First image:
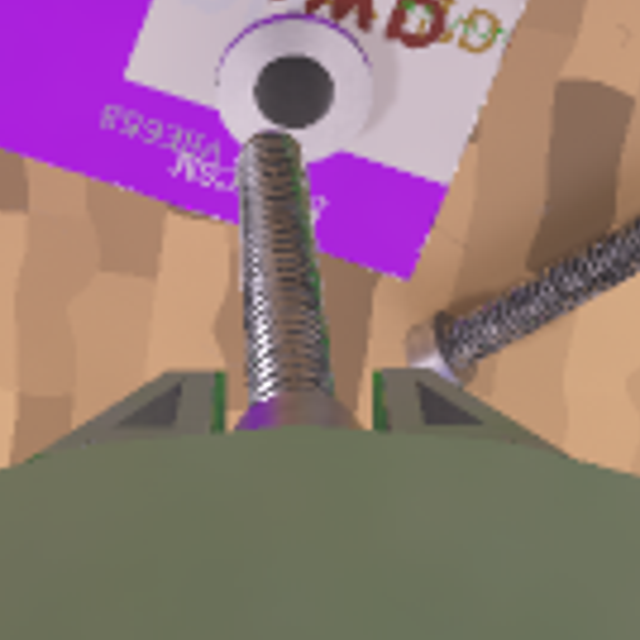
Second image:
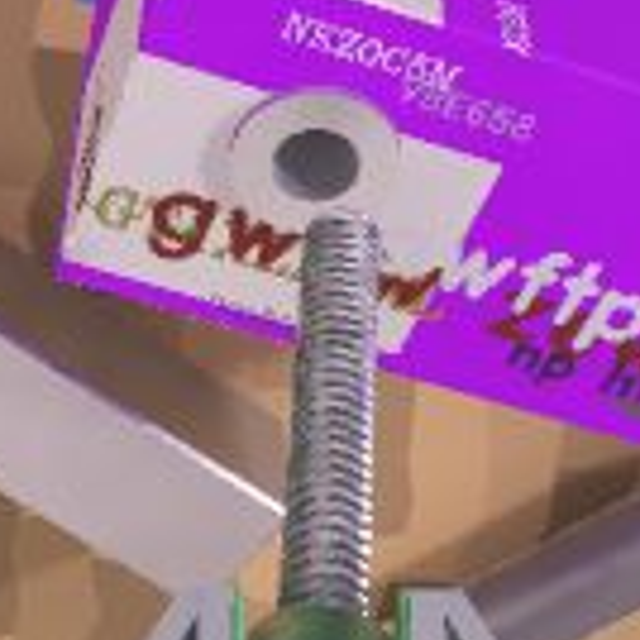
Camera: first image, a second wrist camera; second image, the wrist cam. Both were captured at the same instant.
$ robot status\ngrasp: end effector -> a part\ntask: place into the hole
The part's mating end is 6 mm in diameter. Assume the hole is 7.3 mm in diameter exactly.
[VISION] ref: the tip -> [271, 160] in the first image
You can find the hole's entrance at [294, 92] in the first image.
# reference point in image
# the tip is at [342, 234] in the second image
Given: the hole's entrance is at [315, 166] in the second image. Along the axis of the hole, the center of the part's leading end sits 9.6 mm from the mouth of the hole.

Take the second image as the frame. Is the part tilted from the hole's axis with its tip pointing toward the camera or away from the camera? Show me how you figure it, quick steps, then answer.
If it were straight, the part would be seen about 38° from end-on
It's seen about 43° from end-on
Its back end leans 43 - 38 = 5° away from the camera, so its tip points toward the camera
=> toward
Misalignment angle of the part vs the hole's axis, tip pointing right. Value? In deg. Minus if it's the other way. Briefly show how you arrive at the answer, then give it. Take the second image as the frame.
Tip at [342, 234]
30 mm back along its center line: [325, 548]
If it were straight, that would be at [353, 519]
The difference has a component of 28.4 px left
At about 15.41 px/mm, that's 28.4 / 15.41 = 1.8 mm
Its back end leans asin(1.8 / 30) = 3° that way, so its tip points right
=> 3
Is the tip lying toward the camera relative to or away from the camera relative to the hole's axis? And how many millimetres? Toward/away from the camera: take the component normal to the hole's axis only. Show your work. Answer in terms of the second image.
The second image: tip at [342, 234], hole at [315, 166]
The first image: tip at [271, 160], hole at [294, 92]
Let g be the gap along the axis, d the offset away from the second image's camera, and s the offset to the right in the second image
s ≈ 1.9 mm
In the second image it looks 5.3 mm out along the axis: 0.58 g + 0.81 d - 0.01 s = 5.3
In the first image it looks 5.4 mm out along the axis: 0.52 g - 0.85 d + 0.05 s = 5.4
Solving: g = 9.6 mm, d = -0.3 mm
=> toward, 0.3 mm
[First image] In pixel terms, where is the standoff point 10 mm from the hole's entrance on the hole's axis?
[294, 158]
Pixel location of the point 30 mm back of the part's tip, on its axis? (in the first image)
[290, 383]
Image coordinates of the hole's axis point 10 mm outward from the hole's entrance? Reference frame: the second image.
[317, 241]
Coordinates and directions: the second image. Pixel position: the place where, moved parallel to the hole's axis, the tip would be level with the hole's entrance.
[339, 161]
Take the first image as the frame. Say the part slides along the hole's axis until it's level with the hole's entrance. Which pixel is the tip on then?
[272, 97]
